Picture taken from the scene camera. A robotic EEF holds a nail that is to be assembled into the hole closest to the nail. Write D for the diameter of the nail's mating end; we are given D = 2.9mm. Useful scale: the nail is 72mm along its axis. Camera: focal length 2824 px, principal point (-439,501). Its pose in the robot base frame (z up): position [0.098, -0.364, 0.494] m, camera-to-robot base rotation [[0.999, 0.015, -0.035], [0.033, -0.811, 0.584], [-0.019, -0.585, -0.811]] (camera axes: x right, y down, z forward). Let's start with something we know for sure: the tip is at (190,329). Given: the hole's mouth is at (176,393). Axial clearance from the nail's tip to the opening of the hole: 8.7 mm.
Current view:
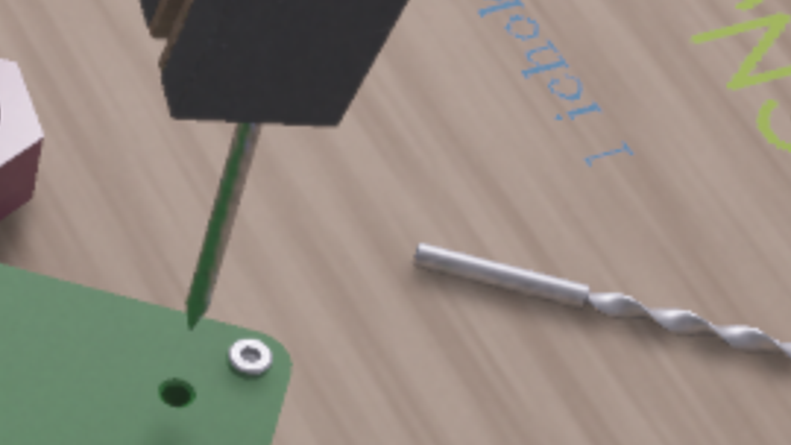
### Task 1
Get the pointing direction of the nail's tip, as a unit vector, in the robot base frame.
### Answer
[-0.04, -0.04, -1.00]
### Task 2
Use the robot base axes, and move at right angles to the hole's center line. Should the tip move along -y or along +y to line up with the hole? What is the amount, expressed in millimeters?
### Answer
-y, 3.3 mm
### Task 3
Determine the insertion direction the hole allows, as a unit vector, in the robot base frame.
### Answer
[0.00, 0.00, -1.00]
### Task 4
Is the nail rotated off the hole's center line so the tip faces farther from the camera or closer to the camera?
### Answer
closer
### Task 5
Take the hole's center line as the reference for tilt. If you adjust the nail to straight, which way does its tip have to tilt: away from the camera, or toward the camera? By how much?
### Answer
Away from the camera, 3.0 degrees
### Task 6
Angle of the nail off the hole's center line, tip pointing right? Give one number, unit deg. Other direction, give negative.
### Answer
-1.2
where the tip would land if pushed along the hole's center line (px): (179,372)
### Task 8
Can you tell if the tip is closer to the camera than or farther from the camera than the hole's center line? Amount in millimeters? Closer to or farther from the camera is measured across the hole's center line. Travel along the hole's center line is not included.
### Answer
farther, 3.3 mm
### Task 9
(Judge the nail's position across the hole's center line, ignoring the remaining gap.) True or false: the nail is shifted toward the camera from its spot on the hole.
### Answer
False
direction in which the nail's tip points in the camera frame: [-0.02, 0.62, 0.79]
